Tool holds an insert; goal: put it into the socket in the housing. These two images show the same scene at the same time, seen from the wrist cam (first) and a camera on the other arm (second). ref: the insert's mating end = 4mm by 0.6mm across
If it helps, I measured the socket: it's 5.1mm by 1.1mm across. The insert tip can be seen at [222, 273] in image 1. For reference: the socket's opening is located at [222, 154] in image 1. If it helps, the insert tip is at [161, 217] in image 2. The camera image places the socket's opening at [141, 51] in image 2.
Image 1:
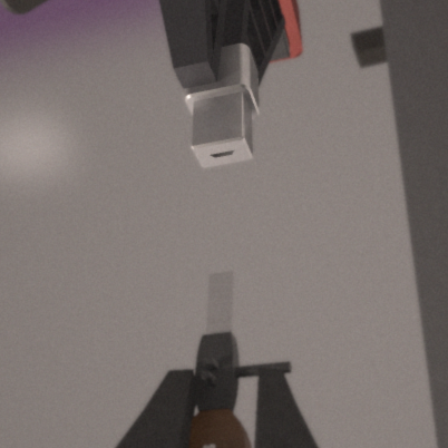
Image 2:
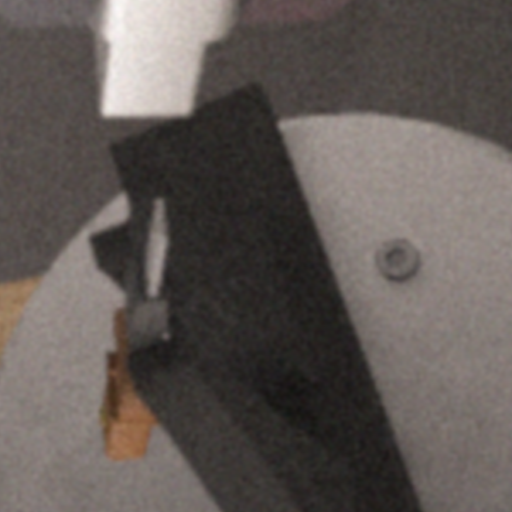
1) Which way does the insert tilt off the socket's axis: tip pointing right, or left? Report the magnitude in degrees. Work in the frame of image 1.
2° right
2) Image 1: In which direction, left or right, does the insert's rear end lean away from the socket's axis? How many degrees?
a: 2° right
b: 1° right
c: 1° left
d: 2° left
d
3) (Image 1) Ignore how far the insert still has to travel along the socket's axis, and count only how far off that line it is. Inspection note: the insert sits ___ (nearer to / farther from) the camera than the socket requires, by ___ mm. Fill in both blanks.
Nearer to, 4 mm
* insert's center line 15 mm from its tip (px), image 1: [217, 362]
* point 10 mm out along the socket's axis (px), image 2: [130, 123]
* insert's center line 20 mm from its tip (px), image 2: [142, 323]
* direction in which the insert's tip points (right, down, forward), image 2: [0.01, -0.54, -0.84]
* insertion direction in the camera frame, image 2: [0.02, -0.51, -0.86]
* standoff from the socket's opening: 28 mm
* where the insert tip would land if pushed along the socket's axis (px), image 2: [196, 33]
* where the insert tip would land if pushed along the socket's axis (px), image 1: [222, 138]
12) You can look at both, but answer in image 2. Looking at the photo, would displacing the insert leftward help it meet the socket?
Yes
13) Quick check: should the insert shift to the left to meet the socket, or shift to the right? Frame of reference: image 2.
It should shift to the left.
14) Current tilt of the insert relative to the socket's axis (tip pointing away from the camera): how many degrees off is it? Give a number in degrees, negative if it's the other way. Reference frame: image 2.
2
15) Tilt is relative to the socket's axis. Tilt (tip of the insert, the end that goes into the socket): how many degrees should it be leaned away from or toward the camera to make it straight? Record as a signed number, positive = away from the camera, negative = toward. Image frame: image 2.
-2°
